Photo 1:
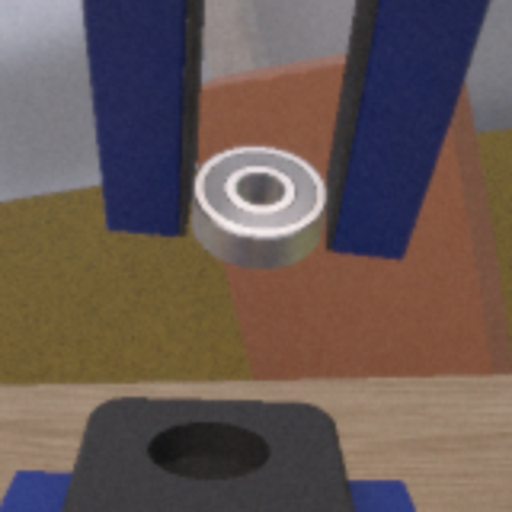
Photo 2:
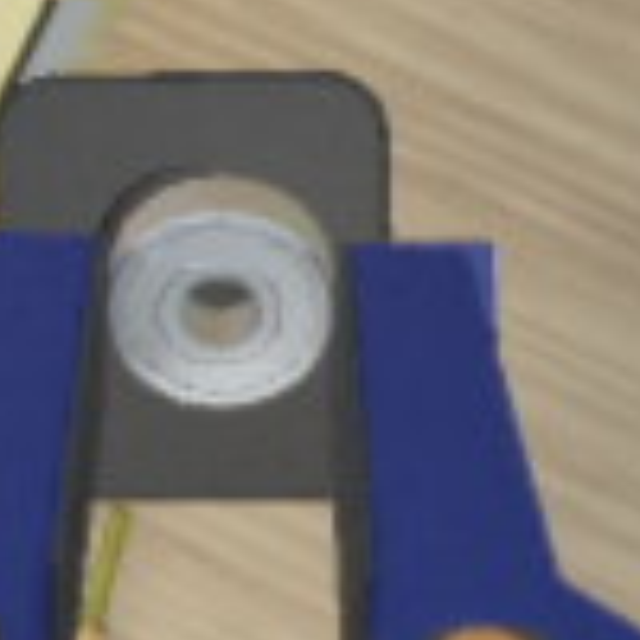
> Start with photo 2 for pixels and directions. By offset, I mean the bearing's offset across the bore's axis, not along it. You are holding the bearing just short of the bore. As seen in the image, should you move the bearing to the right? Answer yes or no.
No
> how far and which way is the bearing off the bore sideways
5.5 mm right
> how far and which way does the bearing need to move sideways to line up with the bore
5.5 mm left
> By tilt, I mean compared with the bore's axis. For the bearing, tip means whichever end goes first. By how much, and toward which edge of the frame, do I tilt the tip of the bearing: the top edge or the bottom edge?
30° toward the bottom edge
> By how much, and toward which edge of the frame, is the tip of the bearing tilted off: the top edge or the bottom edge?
30° toward the top edge
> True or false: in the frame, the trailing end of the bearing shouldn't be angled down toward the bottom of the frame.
True
